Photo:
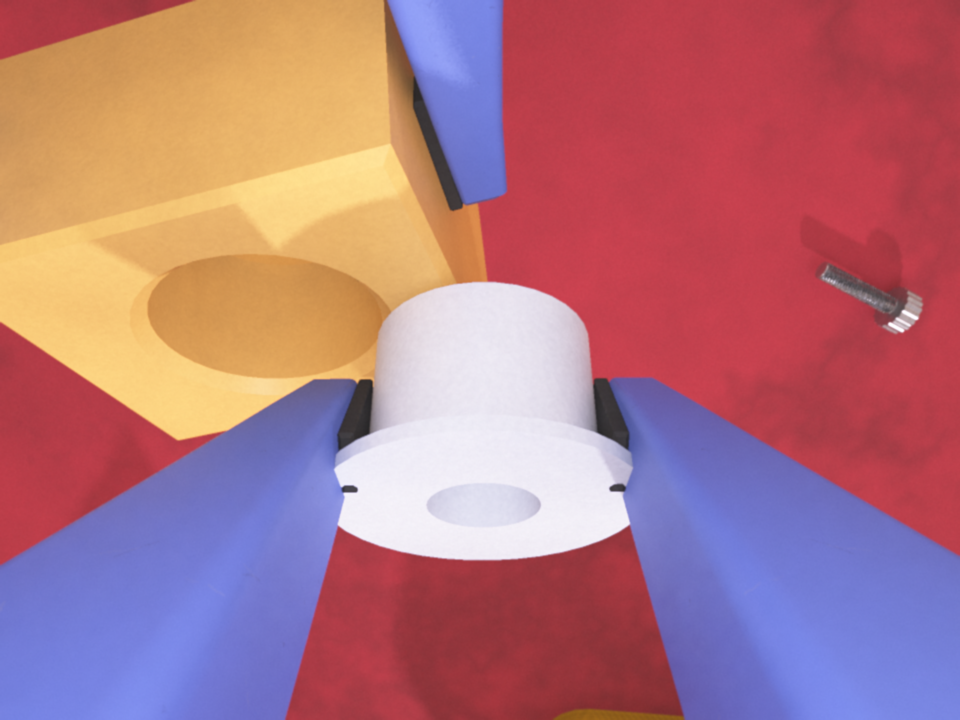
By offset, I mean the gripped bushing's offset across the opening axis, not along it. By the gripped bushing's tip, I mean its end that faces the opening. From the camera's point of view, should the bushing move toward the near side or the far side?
Toward the near side.
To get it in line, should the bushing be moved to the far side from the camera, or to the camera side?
To the camera side, 3 mm.
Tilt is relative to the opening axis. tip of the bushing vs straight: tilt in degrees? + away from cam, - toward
+2.3°
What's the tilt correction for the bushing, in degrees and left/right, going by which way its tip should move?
5.6° left
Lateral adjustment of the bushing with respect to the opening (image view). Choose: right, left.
Left
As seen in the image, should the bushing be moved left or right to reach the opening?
Left
